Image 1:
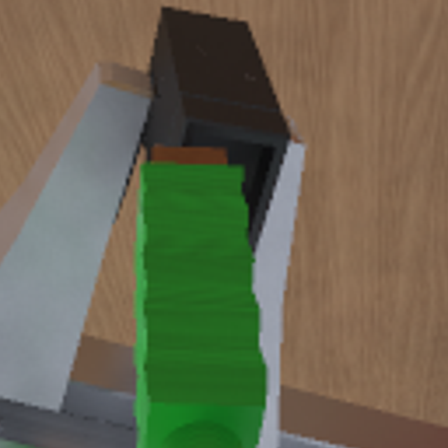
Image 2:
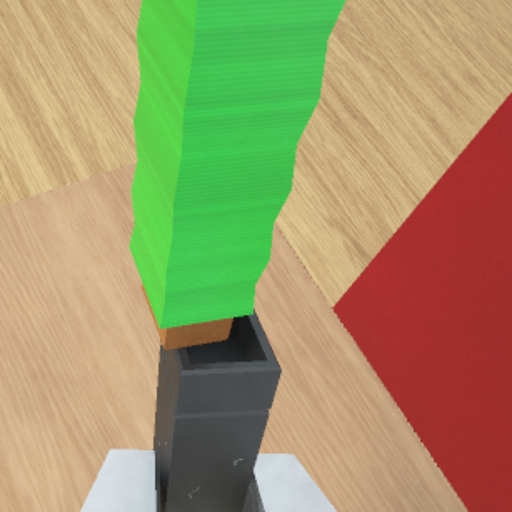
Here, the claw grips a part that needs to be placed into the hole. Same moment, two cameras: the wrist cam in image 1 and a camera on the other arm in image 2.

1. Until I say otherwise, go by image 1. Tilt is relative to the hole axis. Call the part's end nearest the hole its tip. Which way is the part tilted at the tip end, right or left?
Right

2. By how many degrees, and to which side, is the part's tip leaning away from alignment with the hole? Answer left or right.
4 degrees, right

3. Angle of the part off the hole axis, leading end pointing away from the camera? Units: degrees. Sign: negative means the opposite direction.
-10

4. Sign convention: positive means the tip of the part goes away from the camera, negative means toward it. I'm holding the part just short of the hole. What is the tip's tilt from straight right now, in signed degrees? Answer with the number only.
-10

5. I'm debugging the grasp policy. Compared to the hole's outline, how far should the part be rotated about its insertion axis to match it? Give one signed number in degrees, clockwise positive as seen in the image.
9°

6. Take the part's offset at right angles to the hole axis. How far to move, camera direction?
2.6 mm away from the camera.

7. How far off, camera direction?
2.6 mm too close to the camera.
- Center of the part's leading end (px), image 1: (184, 186)
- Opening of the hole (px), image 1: (221, 189)
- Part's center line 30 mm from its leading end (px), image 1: (195, 376)
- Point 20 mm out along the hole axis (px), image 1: (242, 277)
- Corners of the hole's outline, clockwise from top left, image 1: (194, 132), (276, 146), (247, 243), (169, 230)
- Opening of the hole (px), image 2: (218, 331)
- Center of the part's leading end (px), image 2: (182, 315)
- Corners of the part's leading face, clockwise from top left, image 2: (143, 291), (198, 283), (224, 340), (164, 350)
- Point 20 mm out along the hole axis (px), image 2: (244, 170)
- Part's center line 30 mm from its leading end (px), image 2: (225, 40)
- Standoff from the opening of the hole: 2.3 mm
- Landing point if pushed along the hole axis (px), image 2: (181, 330)
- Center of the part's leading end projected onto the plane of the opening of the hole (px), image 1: (183, 177)
